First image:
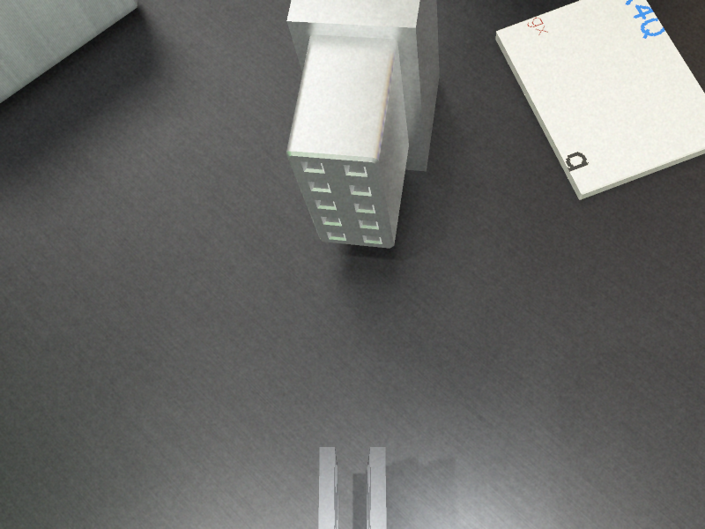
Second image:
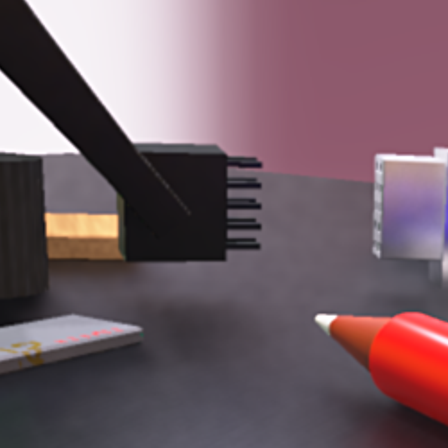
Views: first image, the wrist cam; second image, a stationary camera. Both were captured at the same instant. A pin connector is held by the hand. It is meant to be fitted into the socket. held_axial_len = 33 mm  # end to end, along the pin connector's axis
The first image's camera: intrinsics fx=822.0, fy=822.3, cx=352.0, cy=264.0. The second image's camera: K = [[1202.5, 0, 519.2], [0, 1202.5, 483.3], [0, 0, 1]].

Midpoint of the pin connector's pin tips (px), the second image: (258, 203)
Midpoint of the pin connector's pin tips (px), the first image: (352, 461)
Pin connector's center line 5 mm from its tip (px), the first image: (352, 507)
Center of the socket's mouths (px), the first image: (345, 206)
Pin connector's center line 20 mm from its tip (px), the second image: (177, 202)
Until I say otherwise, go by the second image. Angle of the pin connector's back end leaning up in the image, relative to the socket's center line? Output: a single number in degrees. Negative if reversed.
-1.6
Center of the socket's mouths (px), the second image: (377, 206)
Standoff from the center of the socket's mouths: 31.5 mm
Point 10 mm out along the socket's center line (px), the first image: (332, 279)
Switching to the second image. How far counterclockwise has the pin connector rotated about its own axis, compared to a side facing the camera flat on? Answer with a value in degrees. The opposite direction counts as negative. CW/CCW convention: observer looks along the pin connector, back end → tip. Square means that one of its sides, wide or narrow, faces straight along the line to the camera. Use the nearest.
-13.3
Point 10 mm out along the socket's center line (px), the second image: (339, 205)
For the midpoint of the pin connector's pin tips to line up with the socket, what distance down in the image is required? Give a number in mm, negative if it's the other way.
-0.3
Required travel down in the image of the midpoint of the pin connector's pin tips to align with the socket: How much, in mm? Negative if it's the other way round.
-0.3
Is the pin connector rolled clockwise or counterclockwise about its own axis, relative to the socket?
Clockwise
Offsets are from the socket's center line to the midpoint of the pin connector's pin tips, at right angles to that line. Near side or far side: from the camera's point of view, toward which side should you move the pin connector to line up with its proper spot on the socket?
Far side
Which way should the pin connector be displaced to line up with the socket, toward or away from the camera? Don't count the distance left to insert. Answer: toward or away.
away
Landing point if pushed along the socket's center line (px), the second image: (382, 208)
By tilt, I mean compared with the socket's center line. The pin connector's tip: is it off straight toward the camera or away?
Away, by 8.6°.
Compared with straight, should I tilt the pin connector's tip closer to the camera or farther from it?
Closer to the camera.
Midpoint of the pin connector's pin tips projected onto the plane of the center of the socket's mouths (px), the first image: (390, 209)
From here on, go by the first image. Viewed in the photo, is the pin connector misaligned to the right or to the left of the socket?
Right
